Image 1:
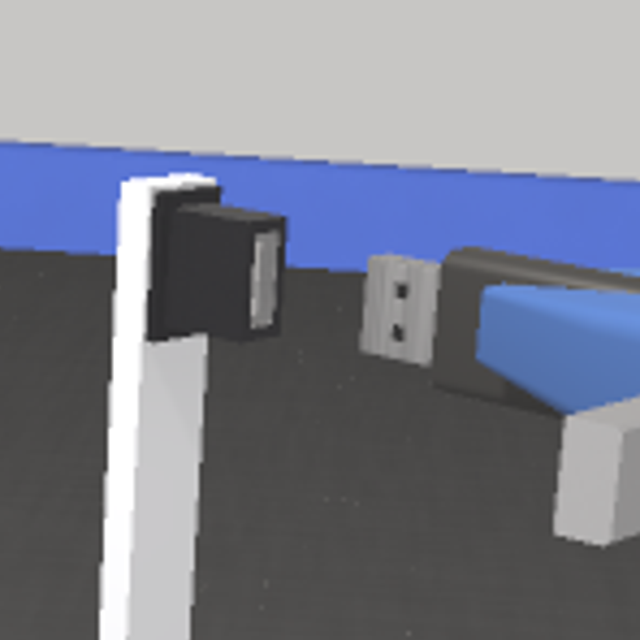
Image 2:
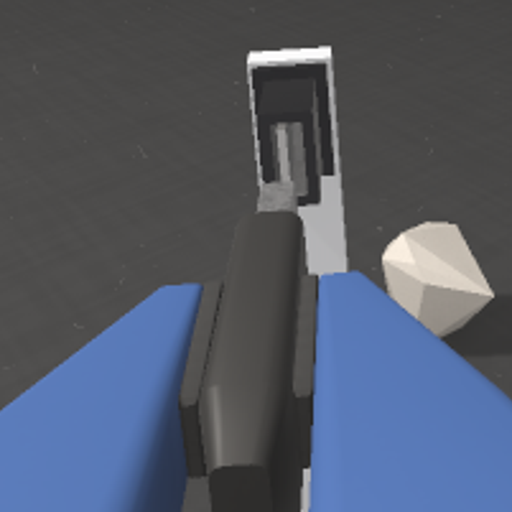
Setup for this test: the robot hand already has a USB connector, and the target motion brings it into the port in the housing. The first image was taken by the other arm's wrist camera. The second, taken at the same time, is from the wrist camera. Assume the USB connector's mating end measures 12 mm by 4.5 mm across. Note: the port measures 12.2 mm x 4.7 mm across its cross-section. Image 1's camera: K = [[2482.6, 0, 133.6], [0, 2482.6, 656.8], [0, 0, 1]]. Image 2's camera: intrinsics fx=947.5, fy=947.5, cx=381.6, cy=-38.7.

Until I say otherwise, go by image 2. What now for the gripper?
It's lined up and straight, so push it straight in.
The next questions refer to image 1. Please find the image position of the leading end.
(373, 302)
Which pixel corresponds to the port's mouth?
(264, 279)
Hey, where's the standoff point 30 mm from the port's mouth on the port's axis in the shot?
(455, 318)
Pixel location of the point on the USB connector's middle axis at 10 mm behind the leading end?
(439, 315)
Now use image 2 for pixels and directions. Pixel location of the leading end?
(282, 221)
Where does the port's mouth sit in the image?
(289, 160)
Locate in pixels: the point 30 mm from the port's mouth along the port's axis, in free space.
(275, 274)
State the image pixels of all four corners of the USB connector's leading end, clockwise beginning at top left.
(261, 182), (295, 180), (302, 259), (269, 261)
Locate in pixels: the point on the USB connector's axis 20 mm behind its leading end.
(270, 314)
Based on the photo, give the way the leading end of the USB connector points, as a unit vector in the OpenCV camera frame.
[-0.03, -0.27, 0.96]
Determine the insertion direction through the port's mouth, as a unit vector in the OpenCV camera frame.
[-0.04, -0.26, 0.96]
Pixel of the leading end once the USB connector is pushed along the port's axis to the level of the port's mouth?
(289, 160)
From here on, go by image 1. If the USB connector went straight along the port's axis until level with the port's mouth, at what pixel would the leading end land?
(264, 280)
